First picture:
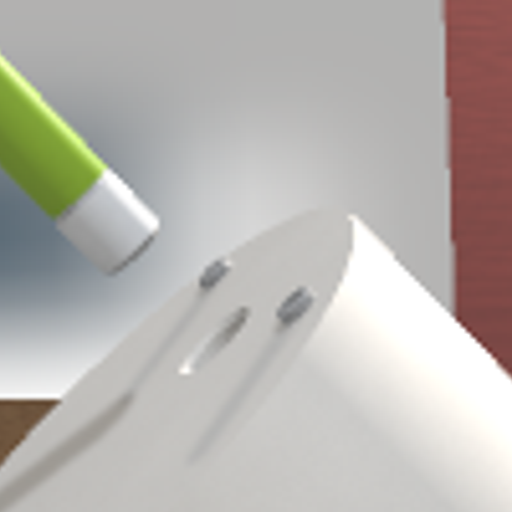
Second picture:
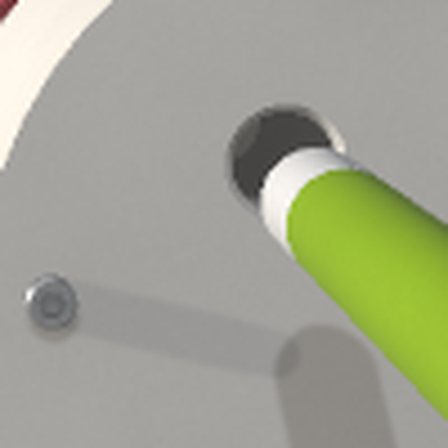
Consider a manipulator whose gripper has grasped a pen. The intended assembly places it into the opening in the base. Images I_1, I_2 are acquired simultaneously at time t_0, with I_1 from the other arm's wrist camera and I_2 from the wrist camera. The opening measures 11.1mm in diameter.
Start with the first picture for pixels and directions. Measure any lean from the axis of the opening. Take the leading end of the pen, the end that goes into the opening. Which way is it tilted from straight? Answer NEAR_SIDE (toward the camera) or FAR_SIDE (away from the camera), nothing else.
NEAR_SIDE
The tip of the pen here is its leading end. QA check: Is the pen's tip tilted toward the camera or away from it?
The tip is tilted 3° toward the camera.
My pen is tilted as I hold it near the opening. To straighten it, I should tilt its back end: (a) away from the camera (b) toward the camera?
b
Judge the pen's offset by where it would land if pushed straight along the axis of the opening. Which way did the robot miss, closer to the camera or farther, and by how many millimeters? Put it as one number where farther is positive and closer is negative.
+2 mm
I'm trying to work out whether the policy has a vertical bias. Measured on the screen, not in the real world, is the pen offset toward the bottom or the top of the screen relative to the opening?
Top
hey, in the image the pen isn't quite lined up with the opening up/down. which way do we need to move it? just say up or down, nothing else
down
